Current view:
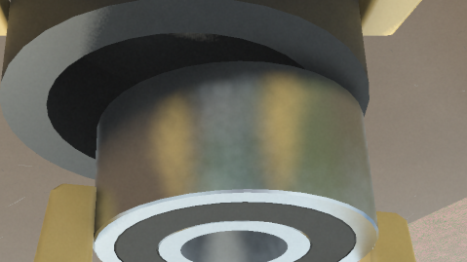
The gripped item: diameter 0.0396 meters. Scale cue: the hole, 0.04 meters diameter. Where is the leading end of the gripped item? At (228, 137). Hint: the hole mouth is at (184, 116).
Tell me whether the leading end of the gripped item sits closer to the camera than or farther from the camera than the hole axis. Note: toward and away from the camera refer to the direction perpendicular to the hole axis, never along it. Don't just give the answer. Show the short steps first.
Leading end at (228, 137), hole at (184, 116)
Gap along the axis ≈ 1.6 mm
Pushed straight in, it lands at (228, 128)
Its miss has a component of 12.9 px farther from the camera
Scale that way ≈ 3.37 px/mm
Offset = 12.9 / 3.37 = 3.8 mm
Answer: farther
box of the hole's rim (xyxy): [46, 33, 321, 175]
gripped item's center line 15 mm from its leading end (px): (233, 230)
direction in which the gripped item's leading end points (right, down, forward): [-0.01, -0.91, 0.40]
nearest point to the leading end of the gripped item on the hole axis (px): (184, 125)
